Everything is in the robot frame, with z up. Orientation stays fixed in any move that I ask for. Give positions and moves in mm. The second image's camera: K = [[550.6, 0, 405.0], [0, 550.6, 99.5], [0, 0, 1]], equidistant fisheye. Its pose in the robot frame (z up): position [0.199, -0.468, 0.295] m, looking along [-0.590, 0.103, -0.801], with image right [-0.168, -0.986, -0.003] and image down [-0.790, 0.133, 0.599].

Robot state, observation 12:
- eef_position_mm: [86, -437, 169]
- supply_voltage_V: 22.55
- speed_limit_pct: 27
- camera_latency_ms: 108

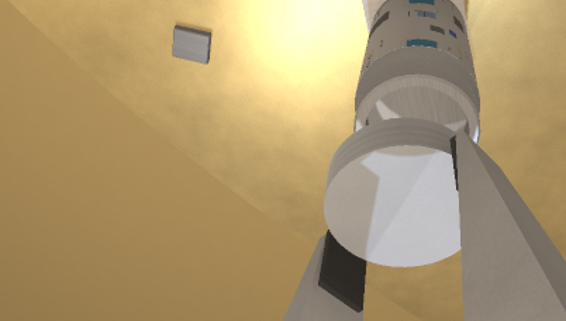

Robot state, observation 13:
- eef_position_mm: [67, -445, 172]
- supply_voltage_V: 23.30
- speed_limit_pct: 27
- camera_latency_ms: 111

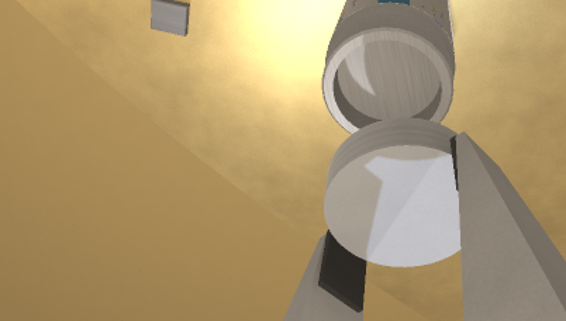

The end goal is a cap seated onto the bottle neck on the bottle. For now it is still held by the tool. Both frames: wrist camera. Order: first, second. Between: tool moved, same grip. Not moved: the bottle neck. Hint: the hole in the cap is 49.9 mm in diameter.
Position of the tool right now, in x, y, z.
[67, -445, 172]
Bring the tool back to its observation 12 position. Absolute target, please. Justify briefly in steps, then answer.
Now at [67, -445, 172]
Move by [19, 8, -3]
x: 67 + 19 = 86
y: -445 + 8 = -437
z: 172 - 3 = 169
Answer: [86, -437, 169]
